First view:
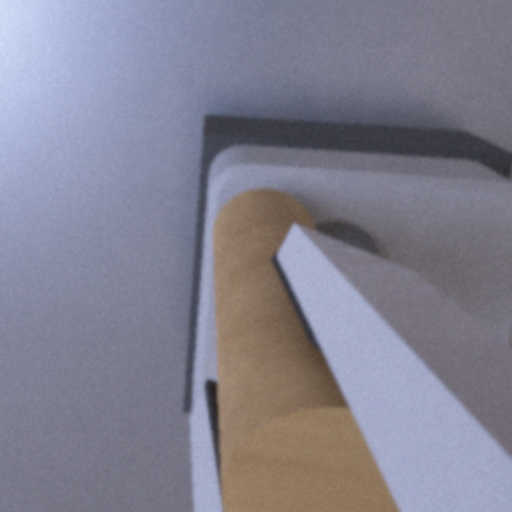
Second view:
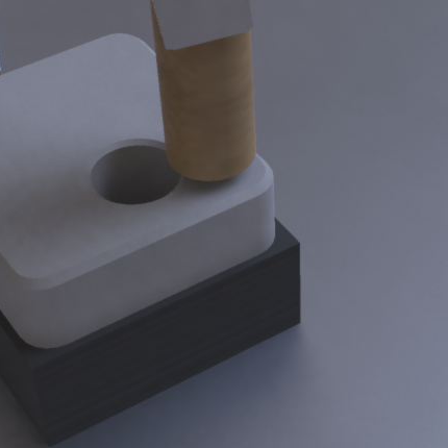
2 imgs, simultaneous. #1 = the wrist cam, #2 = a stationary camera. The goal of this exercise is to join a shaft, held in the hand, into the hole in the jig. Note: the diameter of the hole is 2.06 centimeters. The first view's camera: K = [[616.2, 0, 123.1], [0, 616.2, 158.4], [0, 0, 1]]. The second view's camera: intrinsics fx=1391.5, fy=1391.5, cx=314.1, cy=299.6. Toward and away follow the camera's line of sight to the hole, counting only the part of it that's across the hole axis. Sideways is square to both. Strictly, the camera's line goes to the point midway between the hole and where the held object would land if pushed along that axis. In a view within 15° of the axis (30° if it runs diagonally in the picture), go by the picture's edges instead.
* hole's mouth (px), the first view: (333, 269)
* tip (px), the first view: (262, 235)
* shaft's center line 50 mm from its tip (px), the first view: (298, 375)
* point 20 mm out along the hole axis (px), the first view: (355, 314)
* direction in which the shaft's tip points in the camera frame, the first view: [0.13, -0.24, 0.96]
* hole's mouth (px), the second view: (135, 170)
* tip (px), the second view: (211, 151)
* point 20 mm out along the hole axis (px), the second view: (126, 100)
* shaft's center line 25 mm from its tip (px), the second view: (204, 61)
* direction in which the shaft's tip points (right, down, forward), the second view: [0.00, 0.69, 0.72]
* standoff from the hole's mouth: 3.4 mm
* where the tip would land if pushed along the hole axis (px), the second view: (212, 162)
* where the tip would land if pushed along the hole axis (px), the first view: (261, 229)
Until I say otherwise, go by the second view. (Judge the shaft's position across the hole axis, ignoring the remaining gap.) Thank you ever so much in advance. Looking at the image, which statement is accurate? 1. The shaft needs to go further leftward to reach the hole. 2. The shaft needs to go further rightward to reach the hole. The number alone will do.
1
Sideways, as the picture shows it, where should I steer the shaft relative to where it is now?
Further left
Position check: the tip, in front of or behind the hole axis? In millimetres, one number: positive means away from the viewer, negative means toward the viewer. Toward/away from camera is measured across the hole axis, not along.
0.5
